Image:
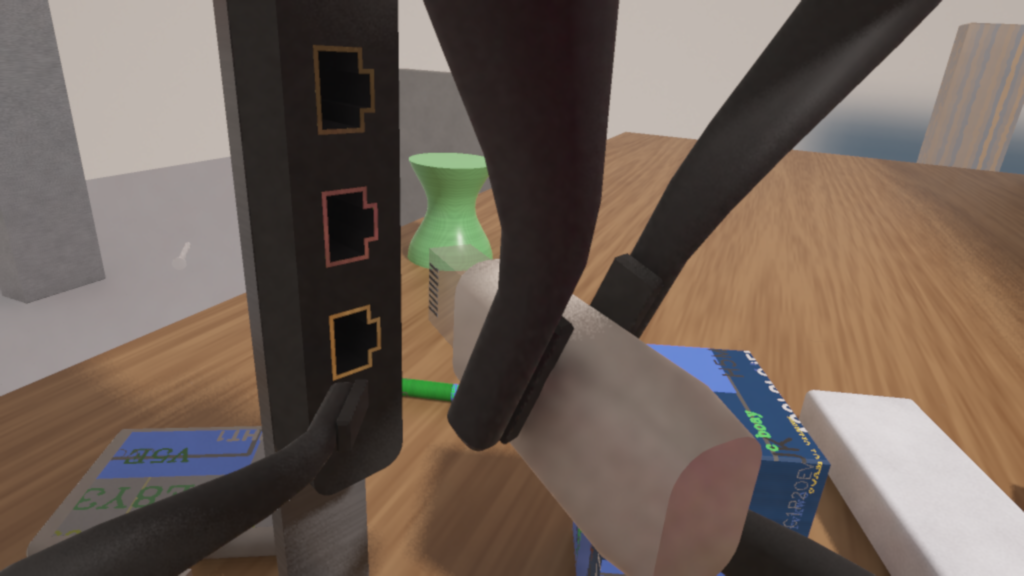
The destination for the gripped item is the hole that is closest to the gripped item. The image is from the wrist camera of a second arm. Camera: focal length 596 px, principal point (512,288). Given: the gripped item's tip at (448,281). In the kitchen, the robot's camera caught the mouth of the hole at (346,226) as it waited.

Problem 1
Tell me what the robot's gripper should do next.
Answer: Tilt the gripped item's back end 9° toward the top of the picture and 15° away from the viewer, pivoting on its tip. Move the gripped item 1.3 mm toward the top of the picture and 1.6 mm toward the viewer. Then guide it straight in.
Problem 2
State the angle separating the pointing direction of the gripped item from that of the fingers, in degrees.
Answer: 71
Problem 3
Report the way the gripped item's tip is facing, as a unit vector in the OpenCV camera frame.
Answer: [-0.47, -0.36, 0.81]
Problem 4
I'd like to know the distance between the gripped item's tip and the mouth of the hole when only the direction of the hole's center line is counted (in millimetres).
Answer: 28.2
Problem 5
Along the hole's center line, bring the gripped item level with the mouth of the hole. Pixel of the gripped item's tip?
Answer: (350,236)
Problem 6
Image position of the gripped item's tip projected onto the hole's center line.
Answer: (445,270)
